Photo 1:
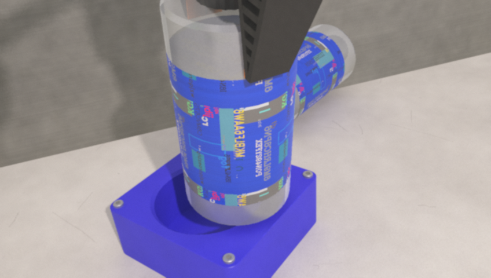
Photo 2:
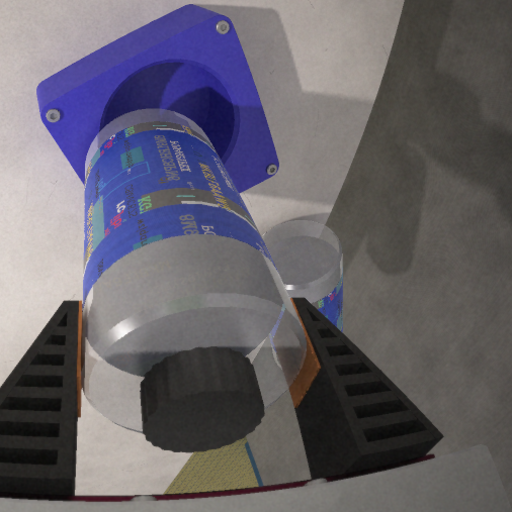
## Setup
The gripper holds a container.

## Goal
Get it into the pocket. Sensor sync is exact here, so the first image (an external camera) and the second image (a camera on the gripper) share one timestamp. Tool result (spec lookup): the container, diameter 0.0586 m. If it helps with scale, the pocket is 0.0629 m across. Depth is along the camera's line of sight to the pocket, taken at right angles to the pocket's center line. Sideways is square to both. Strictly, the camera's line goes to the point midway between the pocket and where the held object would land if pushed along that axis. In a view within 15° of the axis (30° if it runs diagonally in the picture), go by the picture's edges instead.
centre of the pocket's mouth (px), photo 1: (207, 194)
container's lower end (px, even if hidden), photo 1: (238, 187)
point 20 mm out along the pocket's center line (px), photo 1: (202, 166)
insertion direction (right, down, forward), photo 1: [0.08, 0.84, 0.53]
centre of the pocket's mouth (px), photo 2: (172, 130)
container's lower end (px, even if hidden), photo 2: (150, 168)
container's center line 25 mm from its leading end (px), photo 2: (157, 197)
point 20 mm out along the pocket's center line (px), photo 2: (187, 149)
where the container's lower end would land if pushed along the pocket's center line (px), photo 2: (146, 162)
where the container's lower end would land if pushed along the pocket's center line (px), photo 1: (238, 195)

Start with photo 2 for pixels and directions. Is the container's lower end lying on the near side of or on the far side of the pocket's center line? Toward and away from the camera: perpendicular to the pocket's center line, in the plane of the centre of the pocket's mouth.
far side

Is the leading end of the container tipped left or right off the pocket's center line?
right

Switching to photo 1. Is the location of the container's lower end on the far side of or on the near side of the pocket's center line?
near side

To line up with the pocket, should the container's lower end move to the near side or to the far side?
far side

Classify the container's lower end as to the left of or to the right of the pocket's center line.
right
